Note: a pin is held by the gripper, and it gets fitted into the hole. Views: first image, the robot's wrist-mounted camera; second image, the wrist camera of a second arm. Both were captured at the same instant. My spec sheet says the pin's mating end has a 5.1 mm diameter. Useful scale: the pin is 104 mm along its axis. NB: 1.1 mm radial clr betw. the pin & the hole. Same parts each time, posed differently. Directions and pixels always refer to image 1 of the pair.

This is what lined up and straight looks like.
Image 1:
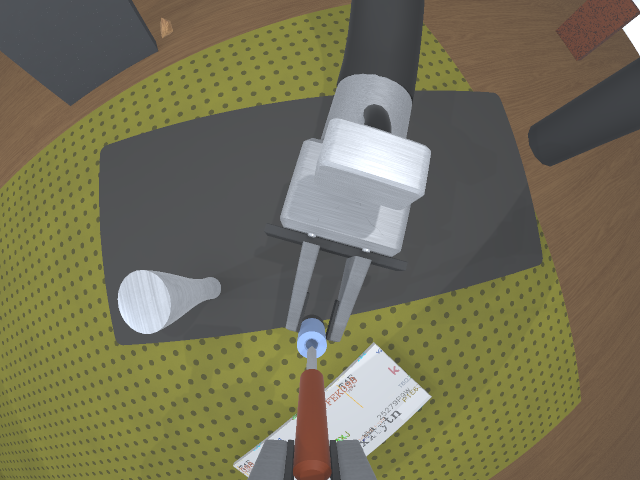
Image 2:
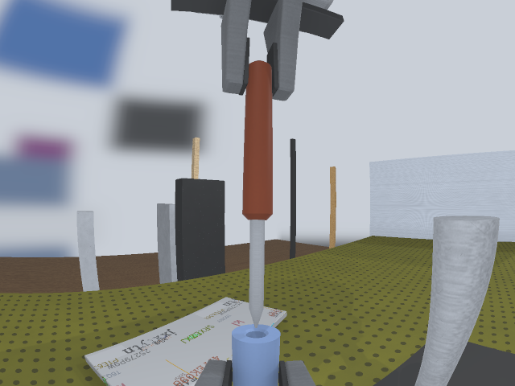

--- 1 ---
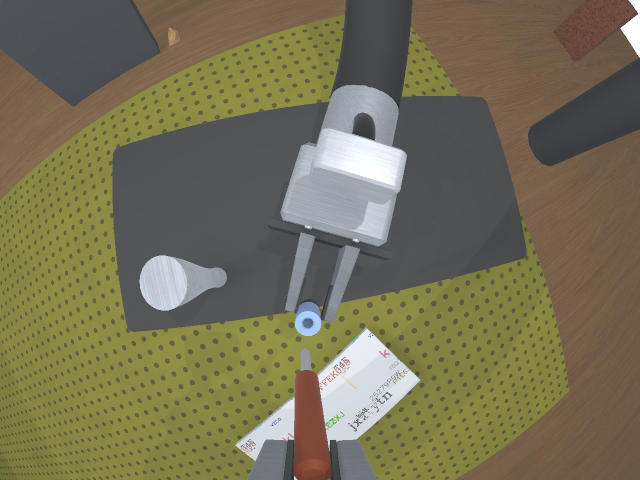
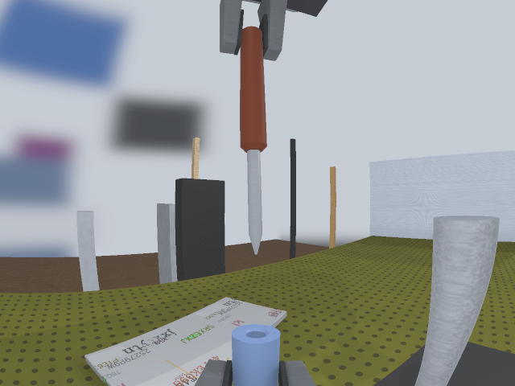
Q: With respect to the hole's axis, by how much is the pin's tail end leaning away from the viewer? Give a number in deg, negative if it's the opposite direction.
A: -1

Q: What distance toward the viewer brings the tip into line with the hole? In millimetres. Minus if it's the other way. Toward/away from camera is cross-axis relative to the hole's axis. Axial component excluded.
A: 6.6
